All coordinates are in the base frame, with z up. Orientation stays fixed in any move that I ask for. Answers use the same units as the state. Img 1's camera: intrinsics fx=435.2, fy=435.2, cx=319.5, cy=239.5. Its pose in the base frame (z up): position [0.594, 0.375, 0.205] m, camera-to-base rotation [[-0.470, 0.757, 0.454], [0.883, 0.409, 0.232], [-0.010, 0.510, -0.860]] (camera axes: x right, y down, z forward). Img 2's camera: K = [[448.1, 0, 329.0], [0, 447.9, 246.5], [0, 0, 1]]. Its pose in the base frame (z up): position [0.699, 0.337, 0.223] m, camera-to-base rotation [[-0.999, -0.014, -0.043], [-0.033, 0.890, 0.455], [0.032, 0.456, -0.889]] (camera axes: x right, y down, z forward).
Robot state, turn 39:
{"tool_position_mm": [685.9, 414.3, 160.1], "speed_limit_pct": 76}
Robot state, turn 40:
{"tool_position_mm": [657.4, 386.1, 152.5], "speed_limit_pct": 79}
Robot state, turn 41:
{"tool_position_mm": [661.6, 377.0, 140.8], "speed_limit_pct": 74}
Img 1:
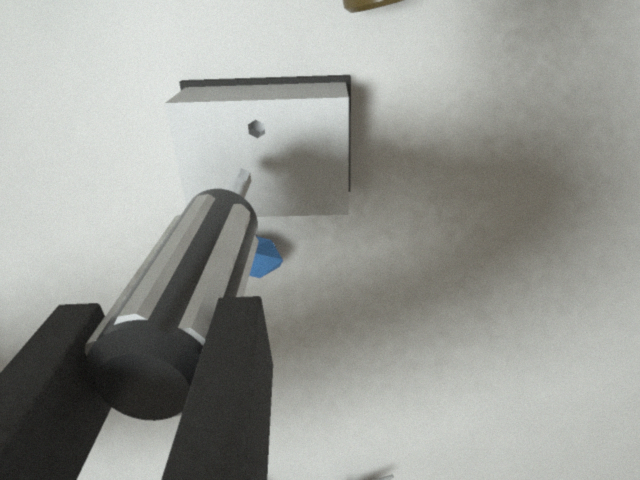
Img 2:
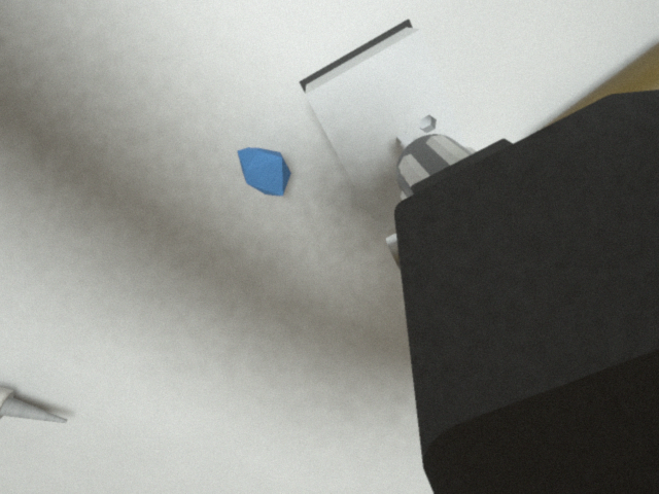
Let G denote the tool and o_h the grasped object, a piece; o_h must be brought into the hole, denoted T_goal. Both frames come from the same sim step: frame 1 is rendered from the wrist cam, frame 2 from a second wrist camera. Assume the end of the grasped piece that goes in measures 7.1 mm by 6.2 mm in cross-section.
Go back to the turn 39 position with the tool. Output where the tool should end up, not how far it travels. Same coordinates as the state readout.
[685.9, 414.3, 160.1]
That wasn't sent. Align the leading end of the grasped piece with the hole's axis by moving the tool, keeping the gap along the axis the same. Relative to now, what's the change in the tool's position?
[-13.2, -2.8, 0.0]
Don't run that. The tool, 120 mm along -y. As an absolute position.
[661.6, 257.0, 140.8]
